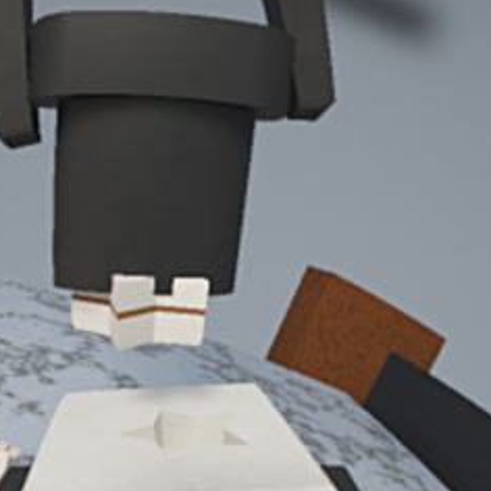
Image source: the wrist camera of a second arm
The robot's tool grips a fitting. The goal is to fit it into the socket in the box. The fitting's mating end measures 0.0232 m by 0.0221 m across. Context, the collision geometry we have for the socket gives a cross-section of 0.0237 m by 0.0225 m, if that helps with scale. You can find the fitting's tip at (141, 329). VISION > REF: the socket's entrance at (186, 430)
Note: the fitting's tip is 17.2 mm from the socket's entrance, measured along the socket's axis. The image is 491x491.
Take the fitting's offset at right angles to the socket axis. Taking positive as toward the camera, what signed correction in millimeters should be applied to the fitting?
+6.2 mm
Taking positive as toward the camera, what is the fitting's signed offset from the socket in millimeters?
-6.2 mm
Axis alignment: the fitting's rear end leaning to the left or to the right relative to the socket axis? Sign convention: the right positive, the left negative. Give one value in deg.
6
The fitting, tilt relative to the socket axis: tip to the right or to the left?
Left
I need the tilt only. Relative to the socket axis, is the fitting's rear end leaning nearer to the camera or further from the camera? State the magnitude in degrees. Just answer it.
Nearer, 8 deg
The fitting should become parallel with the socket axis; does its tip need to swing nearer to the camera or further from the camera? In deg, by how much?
Nearer, 8 deg
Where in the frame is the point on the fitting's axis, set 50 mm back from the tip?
(163, 45)
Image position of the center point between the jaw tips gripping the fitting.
(166, 117)
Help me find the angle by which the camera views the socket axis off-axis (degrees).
67 deg
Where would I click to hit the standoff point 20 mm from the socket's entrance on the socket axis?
(184, 318)
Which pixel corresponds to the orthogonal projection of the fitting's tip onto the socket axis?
(184, 334)
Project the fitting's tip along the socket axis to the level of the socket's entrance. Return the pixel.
(145, 419)
